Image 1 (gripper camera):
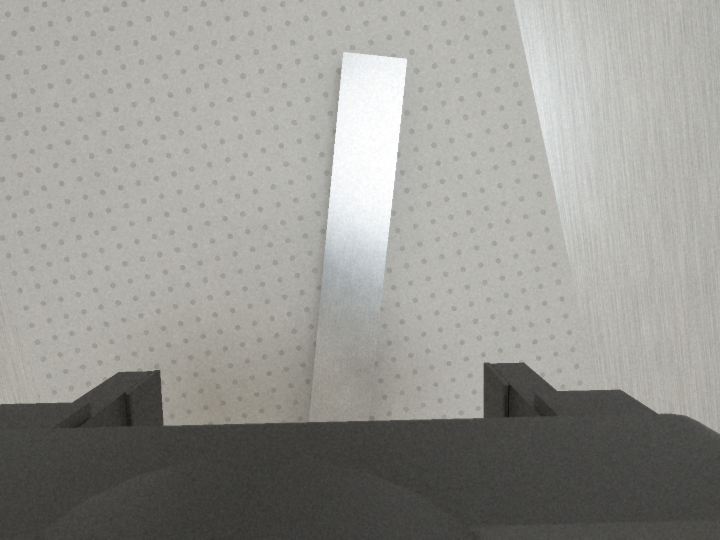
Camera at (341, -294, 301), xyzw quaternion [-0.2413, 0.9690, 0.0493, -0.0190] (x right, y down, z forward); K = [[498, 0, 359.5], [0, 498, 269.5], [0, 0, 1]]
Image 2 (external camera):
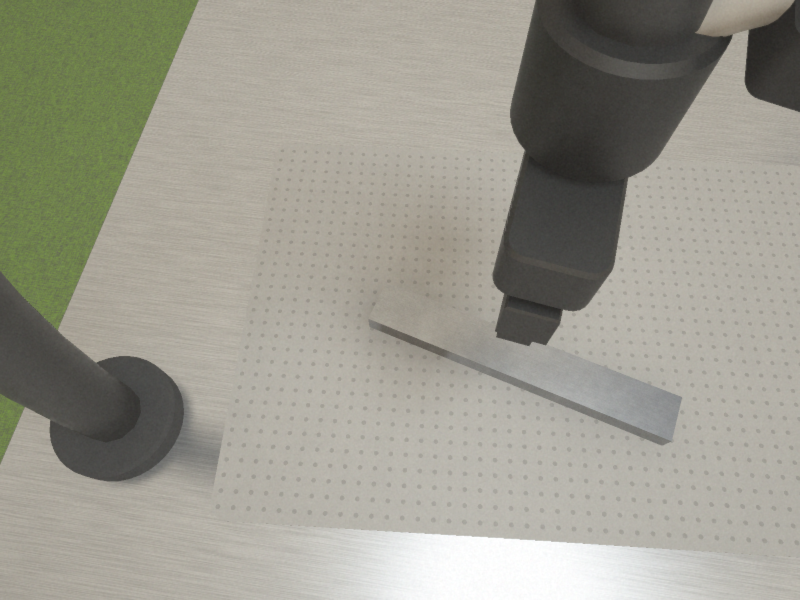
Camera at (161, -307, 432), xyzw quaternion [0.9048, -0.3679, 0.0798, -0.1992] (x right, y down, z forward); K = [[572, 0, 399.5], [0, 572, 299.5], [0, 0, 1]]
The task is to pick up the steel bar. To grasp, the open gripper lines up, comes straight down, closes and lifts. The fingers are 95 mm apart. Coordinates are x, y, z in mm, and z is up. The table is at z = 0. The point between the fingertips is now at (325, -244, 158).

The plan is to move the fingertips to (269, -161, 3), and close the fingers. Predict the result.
It swings in the fingers, since they grip too far from its center of mass.
